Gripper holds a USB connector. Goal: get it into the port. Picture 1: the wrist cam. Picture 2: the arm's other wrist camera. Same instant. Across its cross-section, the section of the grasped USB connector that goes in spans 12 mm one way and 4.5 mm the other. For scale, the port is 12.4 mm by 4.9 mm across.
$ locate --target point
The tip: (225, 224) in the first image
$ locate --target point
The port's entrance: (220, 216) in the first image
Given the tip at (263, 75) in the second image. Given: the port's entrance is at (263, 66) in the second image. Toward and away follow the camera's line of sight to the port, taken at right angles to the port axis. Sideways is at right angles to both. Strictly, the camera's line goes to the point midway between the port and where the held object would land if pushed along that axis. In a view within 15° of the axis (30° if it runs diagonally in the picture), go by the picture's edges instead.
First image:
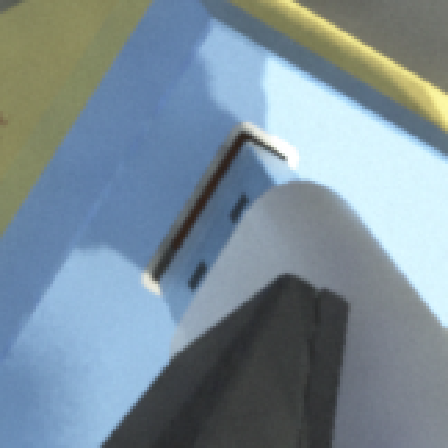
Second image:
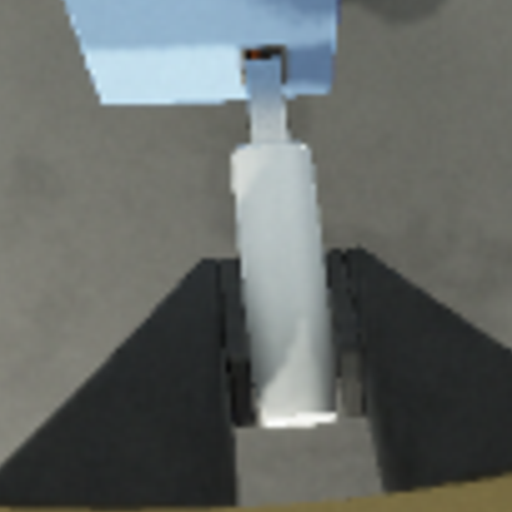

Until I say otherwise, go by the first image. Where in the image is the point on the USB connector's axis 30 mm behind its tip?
(340, 423)
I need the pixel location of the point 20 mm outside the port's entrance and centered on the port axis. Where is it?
(289, 335)
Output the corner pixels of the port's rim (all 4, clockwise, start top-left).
(240, 128), (291, 157), (200, 306), (147, 278)
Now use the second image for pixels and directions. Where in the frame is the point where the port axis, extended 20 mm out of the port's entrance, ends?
(277, 210)
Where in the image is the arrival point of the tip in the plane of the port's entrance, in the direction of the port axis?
(262, 66)
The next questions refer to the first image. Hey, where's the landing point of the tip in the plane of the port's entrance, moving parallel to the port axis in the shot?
(221, 218)
